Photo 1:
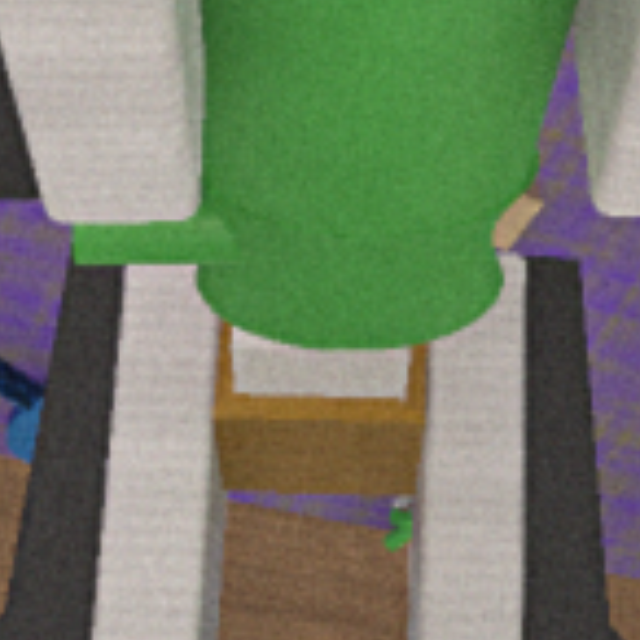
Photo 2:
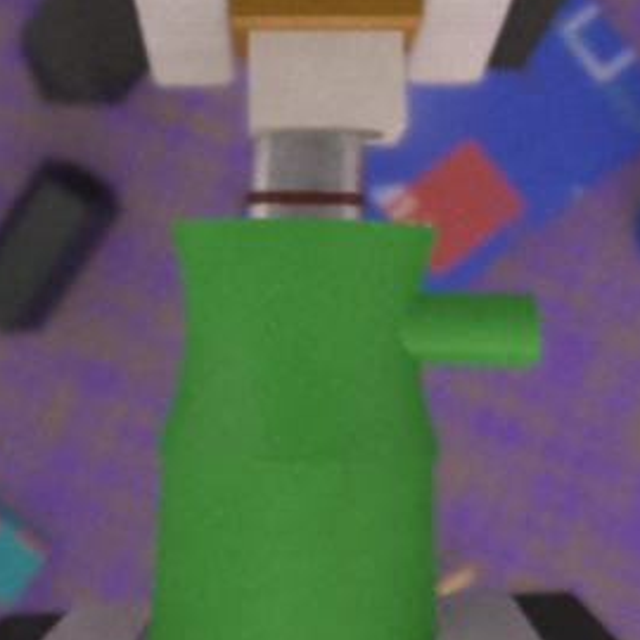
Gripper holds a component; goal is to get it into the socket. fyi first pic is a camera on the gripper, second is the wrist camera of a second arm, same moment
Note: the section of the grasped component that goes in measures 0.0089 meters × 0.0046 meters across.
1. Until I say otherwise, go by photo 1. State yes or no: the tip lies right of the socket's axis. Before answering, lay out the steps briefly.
Tip at (345, 320), socket at (323, 299)
Gap along the axis ≈ 0.6 mm
Pushed straight in, it lands at (345, 323)
Its miss has a component of 22.2 px right
Scale that way ≈ 14.75 px/mm
Offset = 22.2 / 14.75 = 1.5 mm
Final answer: Yes

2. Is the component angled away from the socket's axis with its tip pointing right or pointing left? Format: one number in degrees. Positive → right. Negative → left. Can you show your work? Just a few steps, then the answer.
Tip at (345, 320)
30 mm back along its center line: (377, 76)
If it were straight, that would be at (353, 74)
The difference has a component of 23.9 px right
At about 19.0 px/mm, that's 23.9 / 19.0 = 1.3 mm
Its rear end leans asin(1.3 / 30) = 2° that way, so its tip points left
Final answer: -2

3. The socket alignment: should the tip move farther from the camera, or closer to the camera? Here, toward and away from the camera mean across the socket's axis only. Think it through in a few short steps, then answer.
Photo 1: tip at (345, 320), socket at (323, 299)
Photo 2: tip at (307, 139), socket at (325, 136)
Let g be the gap along the axis, d the offset away from photo 1's camera, and s the offset to the right in photo 1
s ≈ 1.5 mm
In photo 1 it looks -1.4 mm out along the axis: 0.43 g + 0.9 d - 0.01 s = -1.4
In photo 2 it looks 0.2 mm out along the axis: 0.98 g + 0.2 d - 0.01 s = 0.2
Solving: g = 0.6 mm, d = -1.8 mm
Final answer: Farther

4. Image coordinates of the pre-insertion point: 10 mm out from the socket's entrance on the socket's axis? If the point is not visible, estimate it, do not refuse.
(324, 229)

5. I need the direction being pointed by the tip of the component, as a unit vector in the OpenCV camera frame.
[-0.12, 0.56, 0.82]

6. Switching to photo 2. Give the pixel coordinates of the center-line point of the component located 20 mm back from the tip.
(299, 423)

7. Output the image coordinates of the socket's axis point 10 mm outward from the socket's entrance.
(328, 267)

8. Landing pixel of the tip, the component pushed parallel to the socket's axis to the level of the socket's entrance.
(307, 132)

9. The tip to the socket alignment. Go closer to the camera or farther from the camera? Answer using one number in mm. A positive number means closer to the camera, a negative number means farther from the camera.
-1.8

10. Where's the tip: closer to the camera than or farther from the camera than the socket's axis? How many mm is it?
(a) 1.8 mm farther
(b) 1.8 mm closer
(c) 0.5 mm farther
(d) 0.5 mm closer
b
